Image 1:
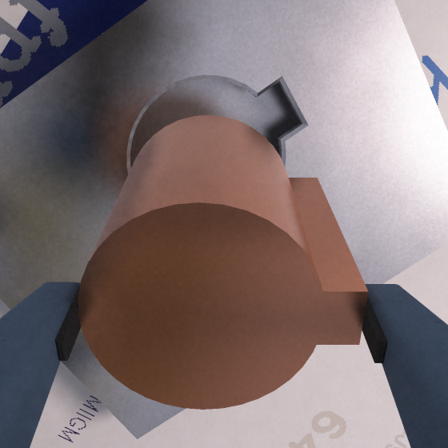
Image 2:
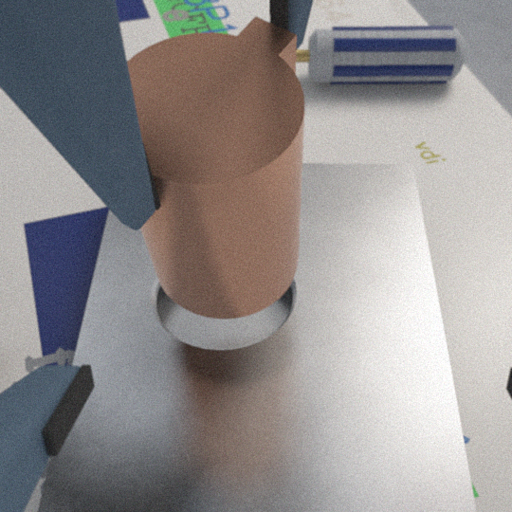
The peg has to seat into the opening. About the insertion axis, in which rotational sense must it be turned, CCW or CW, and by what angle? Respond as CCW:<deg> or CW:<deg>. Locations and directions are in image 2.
CCW:32
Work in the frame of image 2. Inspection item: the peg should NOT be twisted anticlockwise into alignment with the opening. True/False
False
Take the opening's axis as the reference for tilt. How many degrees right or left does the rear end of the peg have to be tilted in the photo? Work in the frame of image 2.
2° right.
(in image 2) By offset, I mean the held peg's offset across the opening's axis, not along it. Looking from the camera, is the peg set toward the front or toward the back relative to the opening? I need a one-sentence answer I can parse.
It is set toward the front.
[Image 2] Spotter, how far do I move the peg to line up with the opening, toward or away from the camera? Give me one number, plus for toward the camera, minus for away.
-5.3 mm
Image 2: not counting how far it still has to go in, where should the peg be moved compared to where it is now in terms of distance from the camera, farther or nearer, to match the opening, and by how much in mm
farther, 5.3 mm
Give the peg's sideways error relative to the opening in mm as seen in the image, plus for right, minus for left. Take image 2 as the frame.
+1.8 mm
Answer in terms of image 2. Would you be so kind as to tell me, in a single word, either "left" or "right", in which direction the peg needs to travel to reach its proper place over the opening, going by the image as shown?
left
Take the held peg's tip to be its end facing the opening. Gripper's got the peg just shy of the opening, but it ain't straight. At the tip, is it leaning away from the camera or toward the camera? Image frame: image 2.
Away
